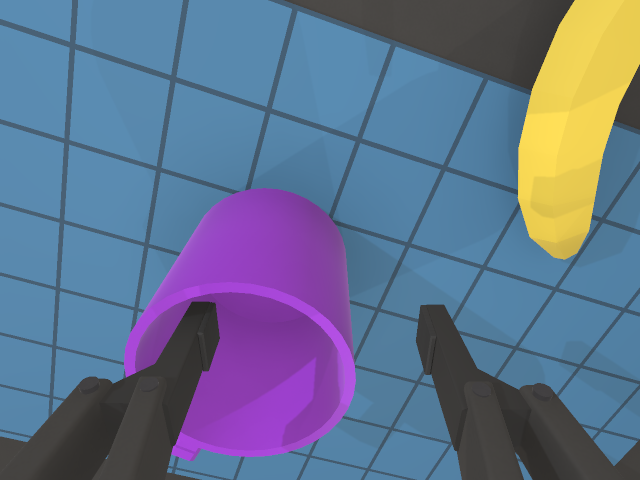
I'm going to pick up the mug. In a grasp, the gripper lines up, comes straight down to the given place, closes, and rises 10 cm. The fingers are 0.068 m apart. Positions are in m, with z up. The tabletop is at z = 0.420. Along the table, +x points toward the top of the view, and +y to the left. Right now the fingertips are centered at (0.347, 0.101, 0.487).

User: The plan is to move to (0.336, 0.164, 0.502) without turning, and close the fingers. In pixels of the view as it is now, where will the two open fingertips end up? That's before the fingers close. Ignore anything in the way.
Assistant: (17, 375) and (227, 378)

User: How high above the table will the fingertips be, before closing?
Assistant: 0.082 m

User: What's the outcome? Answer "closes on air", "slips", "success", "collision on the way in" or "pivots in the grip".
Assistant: closes on air

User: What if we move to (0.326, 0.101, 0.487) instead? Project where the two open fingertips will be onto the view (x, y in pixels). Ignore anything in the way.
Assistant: (224, 367) and (411, 370)

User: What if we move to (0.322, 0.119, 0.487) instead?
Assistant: (176, 375) and (361, 378)

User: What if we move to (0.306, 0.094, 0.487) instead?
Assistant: (246, 407) and (423, 410)
